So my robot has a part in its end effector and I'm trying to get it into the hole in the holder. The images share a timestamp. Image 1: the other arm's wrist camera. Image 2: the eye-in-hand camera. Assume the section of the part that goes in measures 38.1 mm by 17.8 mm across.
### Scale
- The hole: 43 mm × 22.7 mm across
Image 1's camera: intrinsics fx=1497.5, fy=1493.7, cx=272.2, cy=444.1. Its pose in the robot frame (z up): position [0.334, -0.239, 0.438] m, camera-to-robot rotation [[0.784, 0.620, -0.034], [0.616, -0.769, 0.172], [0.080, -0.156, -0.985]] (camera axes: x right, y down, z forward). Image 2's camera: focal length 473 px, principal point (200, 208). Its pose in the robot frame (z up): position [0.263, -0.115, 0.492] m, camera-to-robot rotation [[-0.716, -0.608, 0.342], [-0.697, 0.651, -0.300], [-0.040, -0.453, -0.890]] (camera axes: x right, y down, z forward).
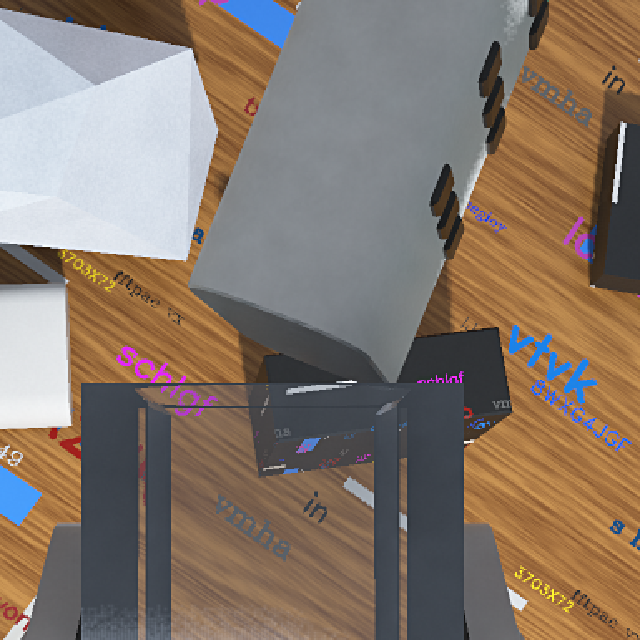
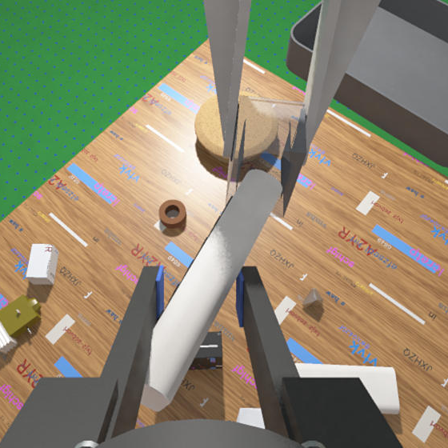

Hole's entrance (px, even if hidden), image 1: (272, 397)
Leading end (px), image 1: (297, 344)
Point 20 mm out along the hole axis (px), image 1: (272, 193)
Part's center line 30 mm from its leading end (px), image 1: (409, 63)
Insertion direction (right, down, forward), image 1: [0.00, 1.00, -0.01]
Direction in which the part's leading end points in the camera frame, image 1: [-0.37, 0.93, -0.02]
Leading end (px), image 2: (255, 195)
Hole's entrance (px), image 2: (261, 185)
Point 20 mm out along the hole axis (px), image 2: (260, 219)
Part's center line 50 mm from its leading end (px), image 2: (208, 279)
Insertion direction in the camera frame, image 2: [0.10, -0.82, 0.57]
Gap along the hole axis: 5 mm
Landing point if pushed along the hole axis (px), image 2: (256, 186)
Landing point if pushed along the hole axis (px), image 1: (297, 398)
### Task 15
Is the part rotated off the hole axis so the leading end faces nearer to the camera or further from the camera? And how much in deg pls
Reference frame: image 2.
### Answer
Further, 3°
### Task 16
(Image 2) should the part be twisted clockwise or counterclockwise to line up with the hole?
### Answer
counterclockwise
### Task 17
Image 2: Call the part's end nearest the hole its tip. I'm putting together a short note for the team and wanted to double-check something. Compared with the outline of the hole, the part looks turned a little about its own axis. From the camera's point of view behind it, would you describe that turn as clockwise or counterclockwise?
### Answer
Clockwise
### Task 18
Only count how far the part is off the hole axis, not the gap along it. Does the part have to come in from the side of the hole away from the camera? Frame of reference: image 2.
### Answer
Yes
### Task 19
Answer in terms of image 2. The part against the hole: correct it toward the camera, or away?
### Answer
toward the camera
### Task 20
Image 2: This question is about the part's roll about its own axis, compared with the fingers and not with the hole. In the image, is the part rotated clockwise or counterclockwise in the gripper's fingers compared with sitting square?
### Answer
clockwise
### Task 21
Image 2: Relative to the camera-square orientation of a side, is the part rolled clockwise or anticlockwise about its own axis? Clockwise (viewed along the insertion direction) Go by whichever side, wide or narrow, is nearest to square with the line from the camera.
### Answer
Clockwise
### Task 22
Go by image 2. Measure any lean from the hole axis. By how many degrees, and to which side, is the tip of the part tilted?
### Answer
22° to the right
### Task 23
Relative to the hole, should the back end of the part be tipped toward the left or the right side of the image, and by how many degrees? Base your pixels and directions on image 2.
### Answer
Toward the right side, 22 degrees
